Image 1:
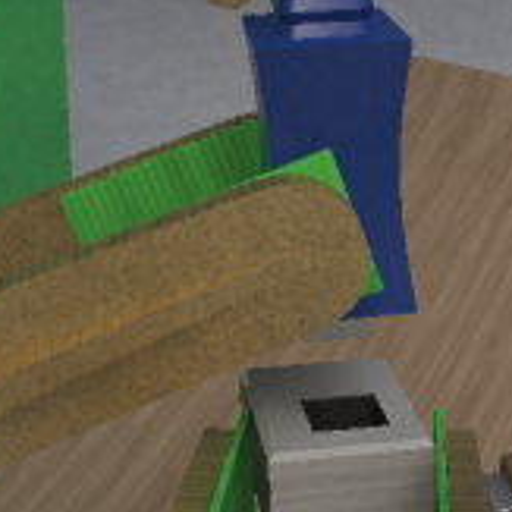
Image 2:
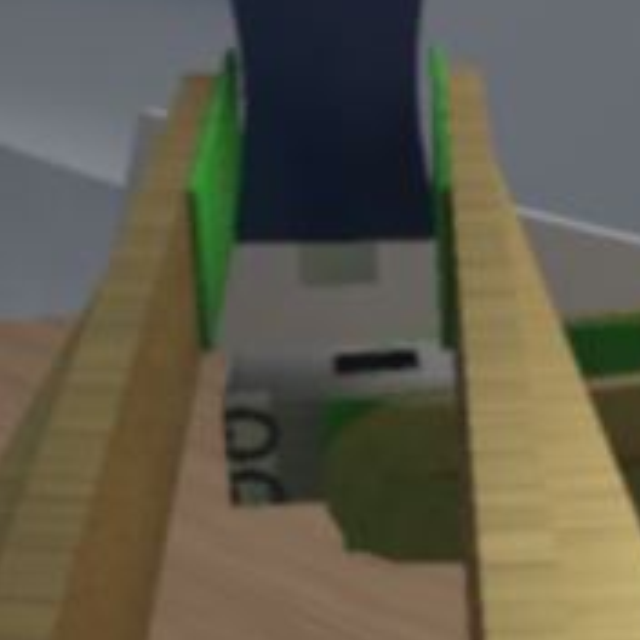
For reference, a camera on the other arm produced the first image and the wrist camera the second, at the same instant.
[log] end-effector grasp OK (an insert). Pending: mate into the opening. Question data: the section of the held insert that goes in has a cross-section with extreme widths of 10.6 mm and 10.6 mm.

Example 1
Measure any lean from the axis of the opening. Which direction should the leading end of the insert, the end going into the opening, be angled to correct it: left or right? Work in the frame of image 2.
right
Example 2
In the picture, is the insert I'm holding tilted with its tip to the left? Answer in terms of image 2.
Yes
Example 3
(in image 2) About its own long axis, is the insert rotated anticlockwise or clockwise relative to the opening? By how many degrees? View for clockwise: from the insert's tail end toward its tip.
Clockwise, 3 degrees
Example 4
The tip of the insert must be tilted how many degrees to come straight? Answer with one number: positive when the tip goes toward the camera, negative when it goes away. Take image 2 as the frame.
+2°
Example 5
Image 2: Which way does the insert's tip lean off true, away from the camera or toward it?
Away
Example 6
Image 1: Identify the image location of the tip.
(333, 326)
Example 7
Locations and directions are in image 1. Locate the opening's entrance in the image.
(344, 412)
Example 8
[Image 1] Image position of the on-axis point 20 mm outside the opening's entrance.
(343, 291)
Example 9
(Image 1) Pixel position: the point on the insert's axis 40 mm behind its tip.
(322, 70)
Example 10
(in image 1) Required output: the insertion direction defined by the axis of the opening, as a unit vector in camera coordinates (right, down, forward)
[-0.01, 0.95, 0.32]
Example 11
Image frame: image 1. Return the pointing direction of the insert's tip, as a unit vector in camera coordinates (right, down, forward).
[0.02, 0.93, 0.36]
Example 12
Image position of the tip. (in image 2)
(340, 276)
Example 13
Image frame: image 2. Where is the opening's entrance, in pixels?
(375, 361)
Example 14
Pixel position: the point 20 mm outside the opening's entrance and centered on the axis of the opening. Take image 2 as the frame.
(365, 223)
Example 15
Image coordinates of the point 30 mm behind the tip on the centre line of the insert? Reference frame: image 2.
(333, 63)
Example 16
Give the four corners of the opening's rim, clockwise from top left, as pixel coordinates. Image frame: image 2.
(335, 354), (414, 348), (418, 368), (335, 374)
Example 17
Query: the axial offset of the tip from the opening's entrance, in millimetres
12.9 mm
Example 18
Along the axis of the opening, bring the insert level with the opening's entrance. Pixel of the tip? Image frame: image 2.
(347, 364)
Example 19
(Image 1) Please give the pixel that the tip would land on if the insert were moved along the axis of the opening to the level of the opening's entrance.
(333, 402)
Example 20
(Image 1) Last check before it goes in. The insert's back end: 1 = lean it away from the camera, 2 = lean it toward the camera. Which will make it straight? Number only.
1
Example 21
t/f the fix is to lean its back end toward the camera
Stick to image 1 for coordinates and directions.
false
